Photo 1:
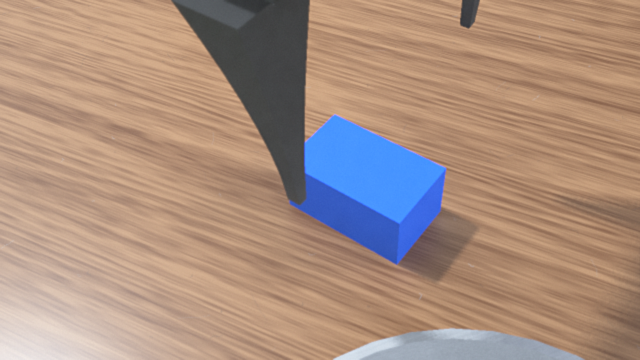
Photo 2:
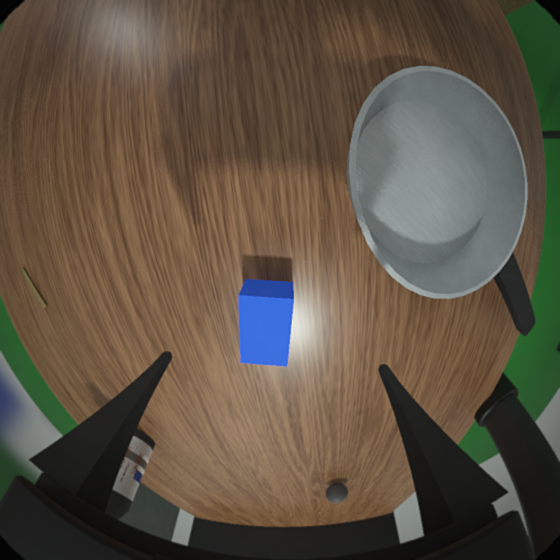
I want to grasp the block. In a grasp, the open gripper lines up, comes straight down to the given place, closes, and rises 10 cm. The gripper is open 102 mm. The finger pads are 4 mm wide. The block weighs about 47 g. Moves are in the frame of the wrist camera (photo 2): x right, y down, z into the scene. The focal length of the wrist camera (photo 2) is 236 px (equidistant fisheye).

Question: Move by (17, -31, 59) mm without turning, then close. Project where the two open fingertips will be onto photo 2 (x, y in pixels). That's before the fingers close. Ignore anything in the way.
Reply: (228, 288) and (370, 296)

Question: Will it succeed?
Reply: No
